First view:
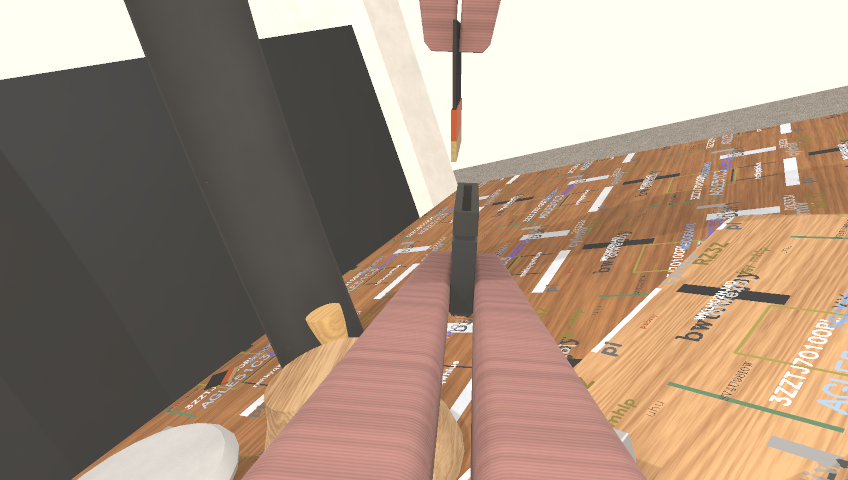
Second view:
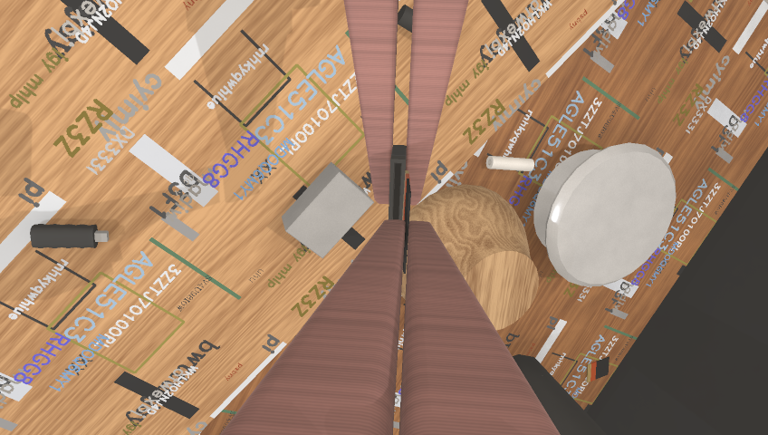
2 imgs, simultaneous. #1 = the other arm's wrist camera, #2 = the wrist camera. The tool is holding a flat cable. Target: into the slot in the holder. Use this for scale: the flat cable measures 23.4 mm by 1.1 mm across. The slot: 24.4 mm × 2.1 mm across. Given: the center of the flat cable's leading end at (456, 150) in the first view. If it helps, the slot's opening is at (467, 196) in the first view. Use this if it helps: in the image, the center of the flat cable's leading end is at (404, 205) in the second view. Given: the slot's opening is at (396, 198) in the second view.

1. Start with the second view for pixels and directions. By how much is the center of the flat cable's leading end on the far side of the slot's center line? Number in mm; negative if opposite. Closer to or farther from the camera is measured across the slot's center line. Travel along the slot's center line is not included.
-1
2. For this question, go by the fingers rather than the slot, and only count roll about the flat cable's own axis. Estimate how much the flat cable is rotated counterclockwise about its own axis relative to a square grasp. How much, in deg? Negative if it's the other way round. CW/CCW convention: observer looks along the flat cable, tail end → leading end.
-1
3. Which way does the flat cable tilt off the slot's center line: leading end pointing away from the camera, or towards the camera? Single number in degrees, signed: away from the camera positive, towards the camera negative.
2
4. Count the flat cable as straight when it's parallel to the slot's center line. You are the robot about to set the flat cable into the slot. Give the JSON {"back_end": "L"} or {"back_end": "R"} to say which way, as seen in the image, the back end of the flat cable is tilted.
{"back_end": "R"}
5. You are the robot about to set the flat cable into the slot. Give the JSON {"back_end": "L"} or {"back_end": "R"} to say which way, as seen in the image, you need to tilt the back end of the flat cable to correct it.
{"back_end": "L"}
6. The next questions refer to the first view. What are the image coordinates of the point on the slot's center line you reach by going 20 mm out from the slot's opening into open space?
(472, 105)
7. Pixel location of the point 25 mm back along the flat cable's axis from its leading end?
(457, 26)
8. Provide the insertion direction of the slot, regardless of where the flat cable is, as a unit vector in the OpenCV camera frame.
[-0.03, 0.94, 0.33]
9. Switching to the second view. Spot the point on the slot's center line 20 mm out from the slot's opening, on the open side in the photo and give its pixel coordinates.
(394, 218)
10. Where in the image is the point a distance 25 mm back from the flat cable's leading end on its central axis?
(407, 233)
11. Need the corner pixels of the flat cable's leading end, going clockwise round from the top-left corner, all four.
(405, 170), (408, 170), (404, 239), (400, 239)
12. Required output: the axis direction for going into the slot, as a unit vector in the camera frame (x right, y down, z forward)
[0.05, -0.36, 0.93]
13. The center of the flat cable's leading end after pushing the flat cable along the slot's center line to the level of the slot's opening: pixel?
(405, 195)
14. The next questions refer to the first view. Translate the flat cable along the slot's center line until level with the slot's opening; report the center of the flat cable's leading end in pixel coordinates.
(454, 196)
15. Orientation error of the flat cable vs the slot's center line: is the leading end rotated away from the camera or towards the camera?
away
